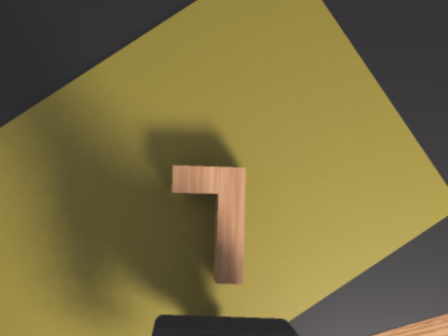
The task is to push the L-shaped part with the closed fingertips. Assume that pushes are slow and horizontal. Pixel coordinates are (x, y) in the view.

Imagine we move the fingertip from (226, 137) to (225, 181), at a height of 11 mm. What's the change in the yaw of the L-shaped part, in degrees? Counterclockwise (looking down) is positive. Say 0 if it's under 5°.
0
